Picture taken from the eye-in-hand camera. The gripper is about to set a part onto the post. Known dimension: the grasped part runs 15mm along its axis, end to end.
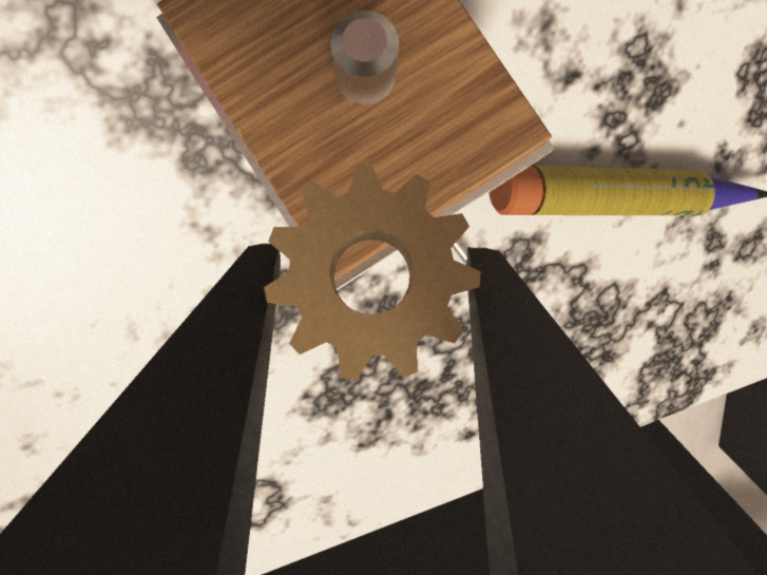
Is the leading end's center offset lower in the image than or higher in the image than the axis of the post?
Lower

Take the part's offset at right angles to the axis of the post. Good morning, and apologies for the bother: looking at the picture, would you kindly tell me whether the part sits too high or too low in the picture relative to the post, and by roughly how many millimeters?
Too low, by 35.3 mm

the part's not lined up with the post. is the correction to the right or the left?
to the left

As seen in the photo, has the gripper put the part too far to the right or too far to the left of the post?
It has put it too far to the right.

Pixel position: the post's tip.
x=364, y=39

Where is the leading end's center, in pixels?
x=371, y=277

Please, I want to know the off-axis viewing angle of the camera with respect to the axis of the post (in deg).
17

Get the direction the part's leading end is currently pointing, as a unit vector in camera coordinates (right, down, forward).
[0.00, 0.13, 0.99]

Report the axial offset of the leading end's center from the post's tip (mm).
1.4

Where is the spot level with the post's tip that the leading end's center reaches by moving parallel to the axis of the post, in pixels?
x=371, y=277

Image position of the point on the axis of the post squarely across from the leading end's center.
x=364, y=37

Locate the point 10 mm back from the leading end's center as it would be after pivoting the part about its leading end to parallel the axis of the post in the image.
x=371, y=273
